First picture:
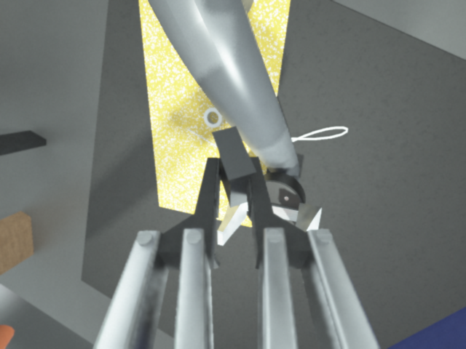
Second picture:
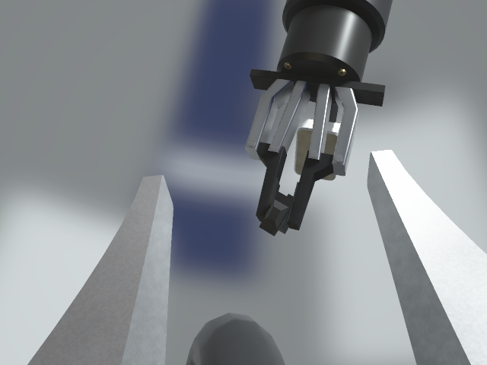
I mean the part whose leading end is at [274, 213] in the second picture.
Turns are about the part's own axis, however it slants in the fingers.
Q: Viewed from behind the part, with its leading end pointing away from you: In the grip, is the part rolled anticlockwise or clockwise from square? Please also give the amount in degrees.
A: anticlockwise, 18°

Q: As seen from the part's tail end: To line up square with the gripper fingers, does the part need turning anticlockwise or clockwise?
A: clockwise
